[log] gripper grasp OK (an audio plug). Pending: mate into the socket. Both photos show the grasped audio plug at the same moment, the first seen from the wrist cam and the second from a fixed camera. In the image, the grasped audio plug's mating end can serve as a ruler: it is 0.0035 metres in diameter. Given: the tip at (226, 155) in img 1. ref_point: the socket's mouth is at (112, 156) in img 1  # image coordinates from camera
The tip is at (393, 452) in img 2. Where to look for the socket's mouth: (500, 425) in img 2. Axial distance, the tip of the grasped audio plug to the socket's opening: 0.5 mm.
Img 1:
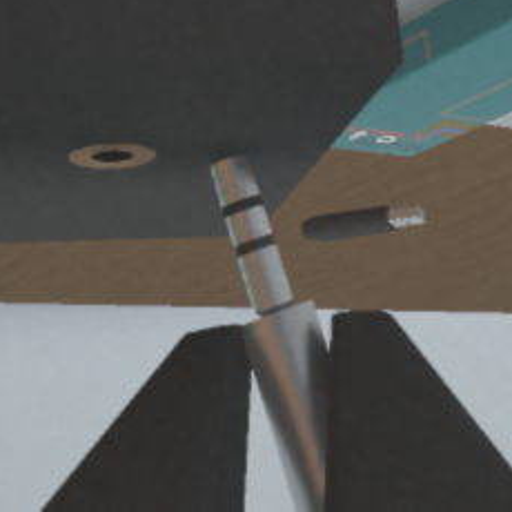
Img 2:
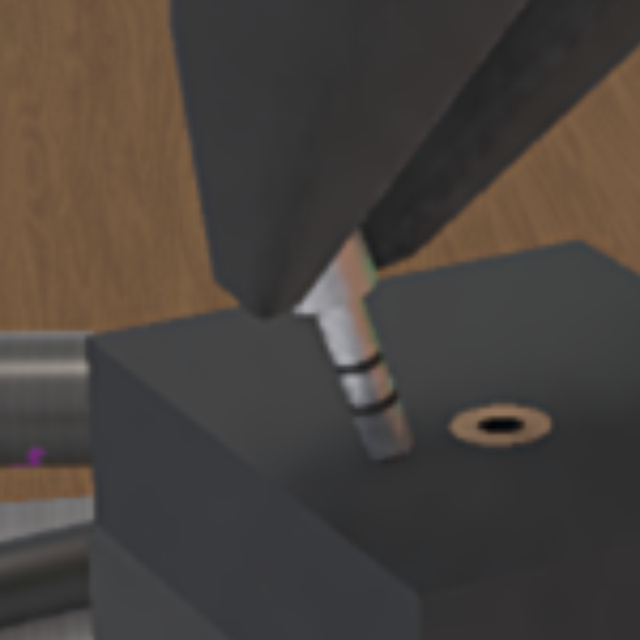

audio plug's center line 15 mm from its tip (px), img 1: (279, 324)
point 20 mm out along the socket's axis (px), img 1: (111, 401)
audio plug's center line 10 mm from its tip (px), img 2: (351, 337)
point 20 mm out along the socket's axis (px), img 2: (496, 179)
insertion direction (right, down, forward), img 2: [-0.05, 0.94, 0.33]
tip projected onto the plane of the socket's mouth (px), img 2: (393, 458)
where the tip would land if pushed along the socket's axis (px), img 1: (226, 150)
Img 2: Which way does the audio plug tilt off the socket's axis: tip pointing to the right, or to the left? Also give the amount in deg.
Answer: 16.4° right
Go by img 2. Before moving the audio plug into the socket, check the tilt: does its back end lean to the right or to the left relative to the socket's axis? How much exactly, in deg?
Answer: 16.4° left
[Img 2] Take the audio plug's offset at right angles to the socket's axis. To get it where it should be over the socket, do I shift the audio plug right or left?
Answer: right
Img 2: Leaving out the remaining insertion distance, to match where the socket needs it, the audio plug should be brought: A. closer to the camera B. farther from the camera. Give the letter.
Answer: B
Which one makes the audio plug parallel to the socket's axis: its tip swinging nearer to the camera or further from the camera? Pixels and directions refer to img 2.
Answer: nearer
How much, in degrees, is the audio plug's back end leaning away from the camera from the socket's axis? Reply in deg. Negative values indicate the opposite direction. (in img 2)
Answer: -3.5
